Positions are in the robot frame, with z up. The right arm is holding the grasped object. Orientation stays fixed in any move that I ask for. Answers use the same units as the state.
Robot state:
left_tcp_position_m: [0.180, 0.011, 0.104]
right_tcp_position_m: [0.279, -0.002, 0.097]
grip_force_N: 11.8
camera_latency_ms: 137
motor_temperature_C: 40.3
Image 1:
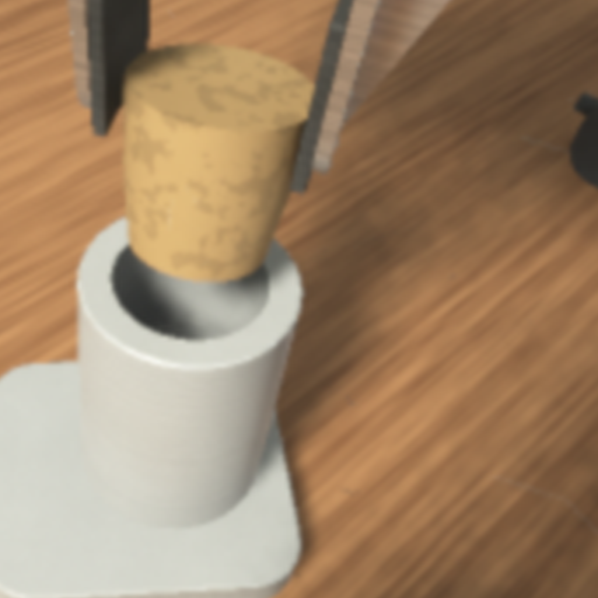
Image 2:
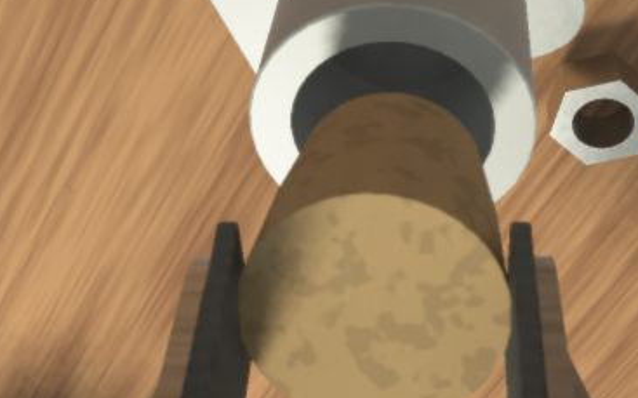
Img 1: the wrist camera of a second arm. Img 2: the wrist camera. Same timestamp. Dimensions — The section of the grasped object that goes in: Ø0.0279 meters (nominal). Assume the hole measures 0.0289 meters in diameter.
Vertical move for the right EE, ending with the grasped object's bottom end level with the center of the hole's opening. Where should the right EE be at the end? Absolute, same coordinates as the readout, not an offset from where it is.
[0.279, -0.002, 0.087]
